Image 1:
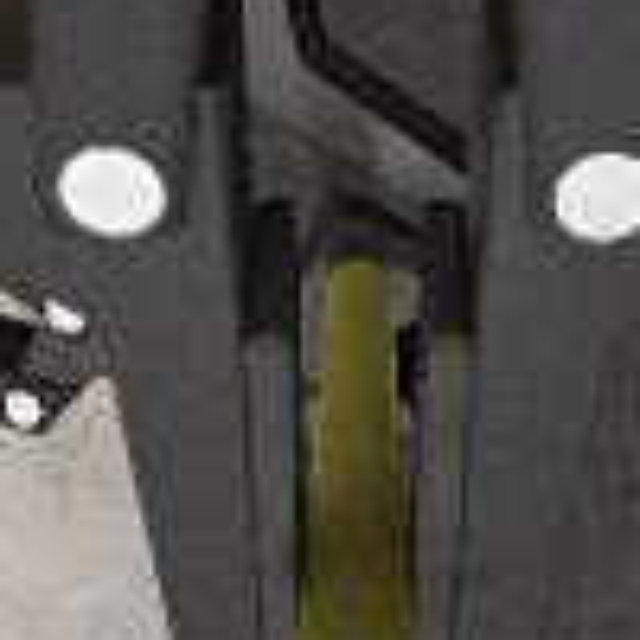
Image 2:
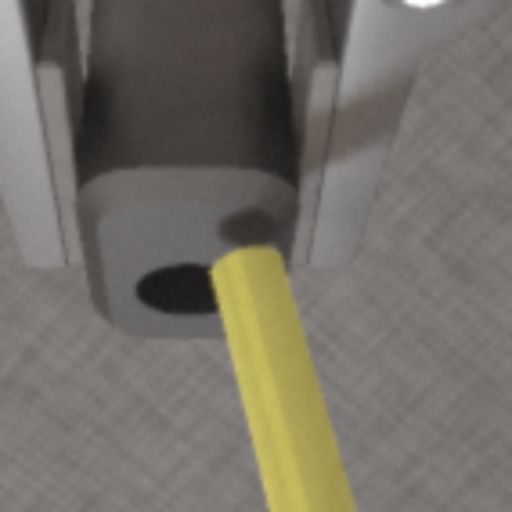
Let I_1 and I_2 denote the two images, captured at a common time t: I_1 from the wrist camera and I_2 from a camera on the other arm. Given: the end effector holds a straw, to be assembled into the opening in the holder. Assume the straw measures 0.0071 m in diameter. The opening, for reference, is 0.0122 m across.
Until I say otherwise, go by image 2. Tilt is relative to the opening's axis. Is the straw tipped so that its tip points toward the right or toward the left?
Its tip points toward the left.
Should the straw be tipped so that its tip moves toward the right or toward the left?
Its tip should move toward the right.
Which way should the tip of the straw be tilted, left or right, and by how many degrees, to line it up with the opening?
Right, 11 degrees
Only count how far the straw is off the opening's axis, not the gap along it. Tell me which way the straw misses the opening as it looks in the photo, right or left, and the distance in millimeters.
Right, 6.0 millimeters
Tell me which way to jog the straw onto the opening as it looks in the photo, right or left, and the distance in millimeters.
Left, 6.0 millimeters
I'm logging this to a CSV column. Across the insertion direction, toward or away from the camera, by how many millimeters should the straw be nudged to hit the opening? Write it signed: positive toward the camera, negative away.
-11.7
